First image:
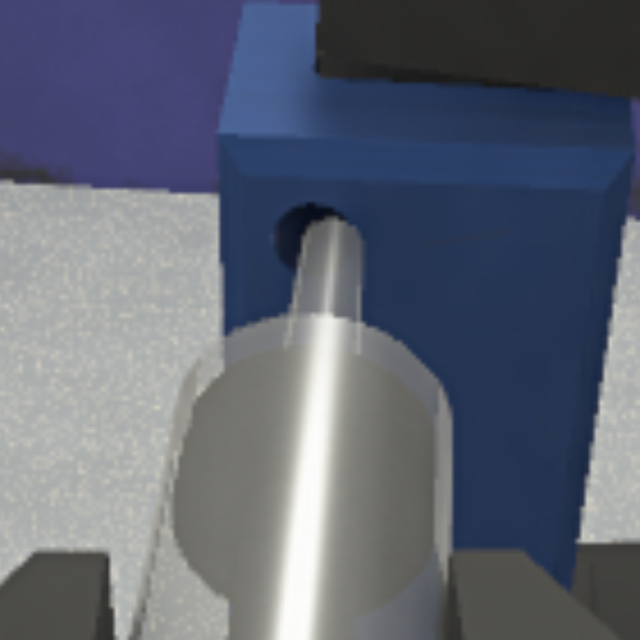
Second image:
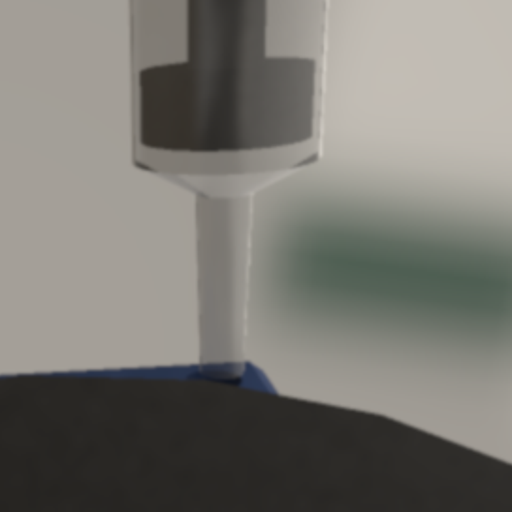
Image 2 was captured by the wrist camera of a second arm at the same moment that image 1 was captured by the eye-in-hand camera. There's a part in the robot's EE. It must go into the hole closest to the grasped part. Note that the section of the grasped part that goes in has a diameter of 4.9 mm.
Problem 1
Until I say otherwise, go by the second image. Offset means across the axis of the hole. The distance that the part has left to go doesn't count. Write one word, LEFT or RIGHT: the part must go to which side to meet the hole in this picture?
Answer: LEFT
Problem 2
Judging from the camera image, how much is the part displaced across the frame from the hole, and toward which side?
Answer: 1 mm toward the right
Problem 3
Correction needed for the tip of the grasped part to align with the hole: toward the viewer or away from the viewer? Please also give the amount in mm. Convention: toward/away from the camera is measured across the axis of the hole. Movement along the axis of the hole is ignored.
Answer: Away, 1 mm
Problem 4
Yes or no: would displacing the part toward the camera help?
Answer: No
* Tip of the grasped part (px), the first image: (333, 246)
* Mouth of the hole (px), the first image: (313, 240)
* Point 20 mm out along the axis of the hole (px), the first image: (290, 428)
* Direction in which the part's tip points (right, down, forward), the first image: [0.08, -0.71, 0.70]
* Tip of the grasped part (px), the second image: (221, 371)
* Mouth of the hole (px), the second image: (213, 379)
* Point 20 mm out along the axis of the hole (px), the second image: (215, 169)
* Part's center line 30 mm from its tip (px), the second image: (225, 35)
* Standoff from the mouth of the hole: 1 mm
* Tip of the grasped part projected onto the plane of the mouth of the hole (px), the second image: (221, 384)
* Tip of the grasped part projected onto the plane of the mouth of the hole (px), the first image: (334, 235)
